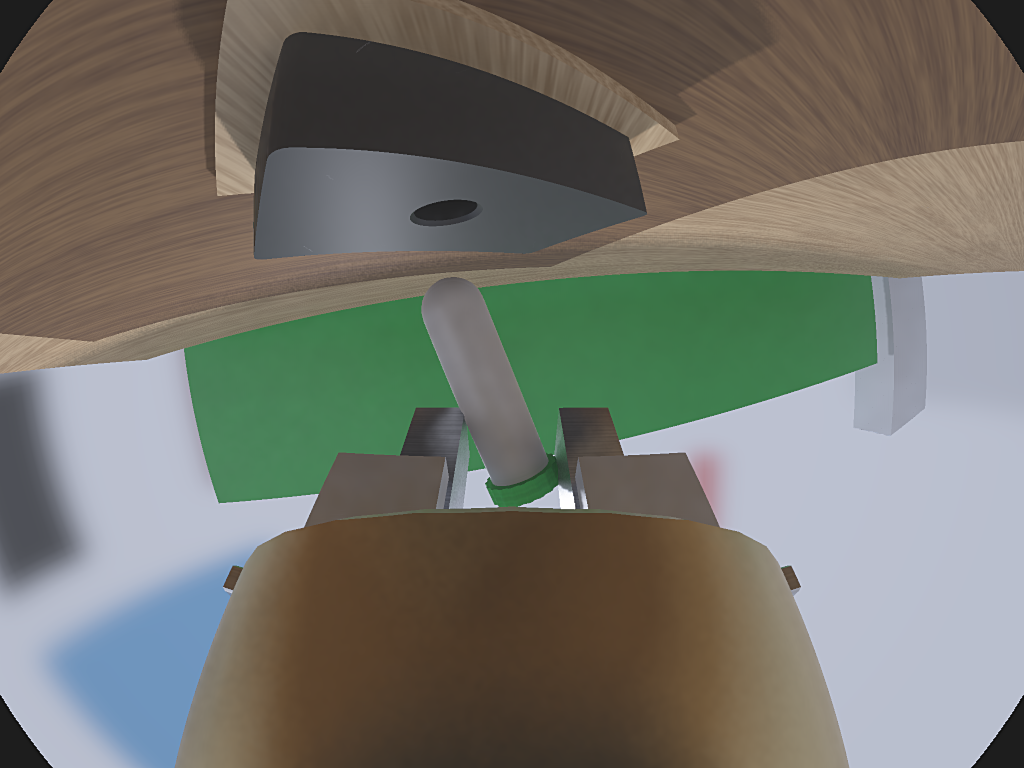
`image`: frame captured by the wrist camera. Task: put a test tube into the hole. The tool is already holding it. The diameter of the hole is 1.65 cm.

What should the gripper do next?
Tilt the test tube's back end 13.6° left, pivoting on its tip. Move the test tube 3.2 mm right. Then guide it straight in.

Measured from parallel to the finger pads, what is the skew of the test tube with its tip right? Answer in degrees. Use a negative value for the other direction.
-21.8
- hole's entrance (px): (446, 214)
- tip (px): (441, 280)
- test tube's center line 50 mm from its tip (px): (515, 460)
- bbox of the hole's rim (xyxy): [414, 201, 478, 224]
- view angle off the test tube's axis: 78.1°
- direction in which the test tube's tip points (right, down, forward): [-0.37, -0.92, -0.12]
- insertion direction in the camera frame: [-0.14, -0.98, -0.12]
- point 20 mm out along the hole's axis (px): (455, 288)
